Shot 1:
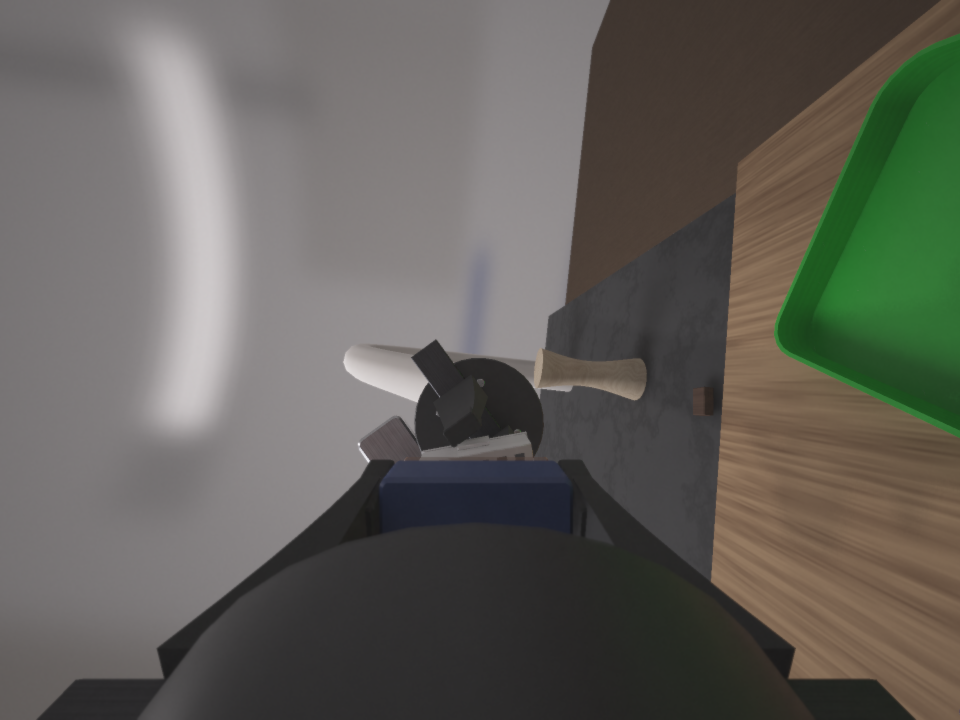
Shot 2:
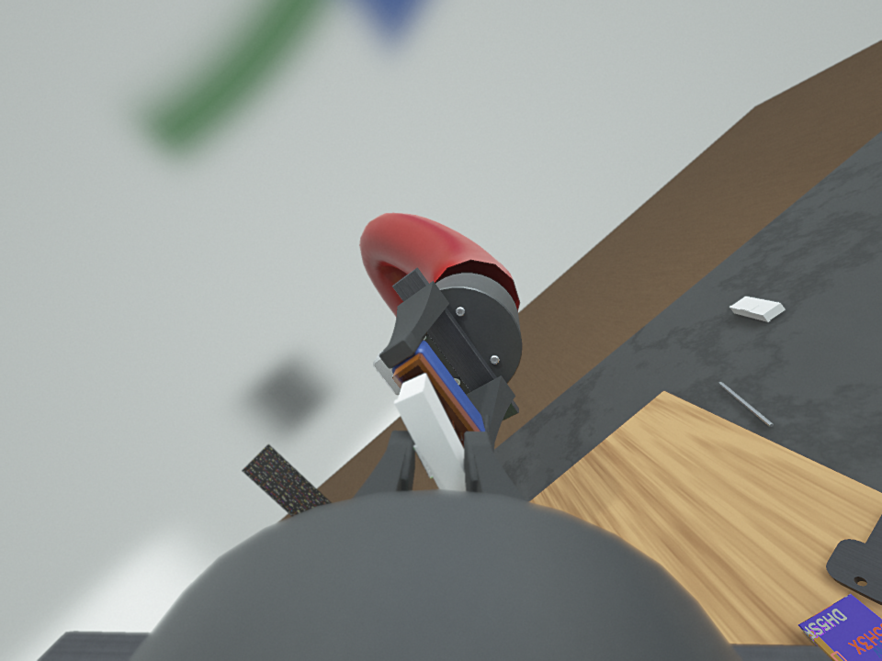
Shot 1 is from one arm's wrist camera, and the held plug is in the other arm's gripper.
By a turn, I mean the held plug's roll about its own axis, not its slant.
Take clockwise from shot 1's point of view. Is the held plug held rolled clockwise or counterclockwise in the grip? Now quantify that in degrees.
clockwise, 25.7°
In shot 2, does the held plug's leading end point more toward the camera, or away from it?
away
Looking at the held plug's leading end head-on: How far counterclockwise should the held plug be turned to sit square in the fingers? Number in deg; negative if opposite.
25.7
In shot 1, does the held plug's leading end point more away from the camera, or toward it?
toward
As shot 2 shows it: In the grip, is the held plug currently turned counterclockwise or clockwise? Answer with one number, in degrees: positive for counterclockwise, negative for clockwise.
25.7
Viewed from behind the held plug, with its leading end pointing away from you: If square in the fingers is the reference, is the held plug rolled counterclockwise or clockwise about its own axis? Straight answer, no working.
counterclockwise
